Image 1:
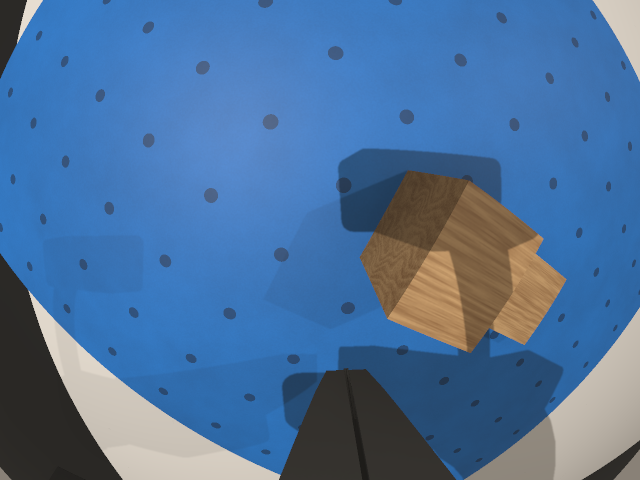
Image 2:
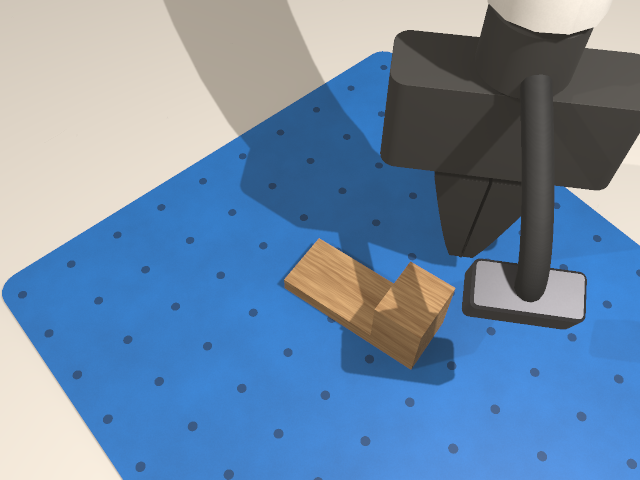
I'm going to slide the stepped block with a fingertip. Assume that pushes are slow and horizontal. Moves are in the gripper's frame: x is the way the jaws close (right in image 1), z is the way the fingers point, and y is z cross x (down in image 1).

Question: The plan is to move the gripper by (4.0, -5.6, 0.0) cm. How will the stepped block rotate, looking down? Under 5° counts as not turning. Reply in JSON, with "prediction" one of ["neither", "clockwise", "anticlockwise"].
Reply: {"prediction": "clockwise"}

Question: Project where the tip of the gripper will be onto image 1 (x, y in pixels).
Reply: (459, 255)

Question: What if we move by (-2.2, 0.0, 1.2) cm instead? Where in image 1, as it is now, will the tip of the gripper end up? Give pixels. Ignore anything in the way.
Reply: (293, 365)

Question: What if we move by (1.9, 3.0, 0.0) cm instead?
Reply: (381, 424)

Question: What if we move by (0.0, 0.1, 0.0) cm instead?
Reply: (344, 385)

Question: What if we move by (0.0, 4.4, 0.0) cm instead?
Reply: (340, 443)
